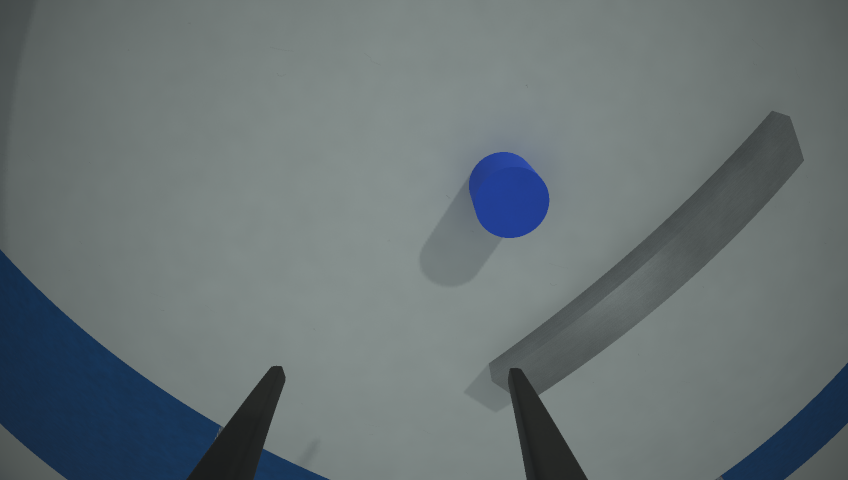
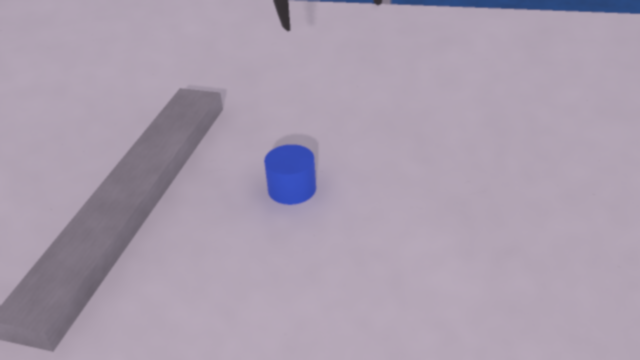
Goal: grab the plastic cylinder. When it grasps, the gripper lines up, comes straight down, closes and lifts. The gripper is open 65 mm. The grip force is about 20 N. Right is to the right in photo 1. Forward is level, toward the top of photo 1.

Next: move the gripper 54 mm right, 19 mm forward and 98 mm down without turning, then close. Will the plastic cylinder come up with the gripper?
Yes

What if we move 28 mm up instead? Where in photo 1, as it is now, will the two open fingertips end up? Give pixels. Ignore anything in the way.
(256, 449) and (526, 456)

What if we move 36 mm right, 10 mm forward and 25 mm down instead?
(407, 298) and (601, 293)
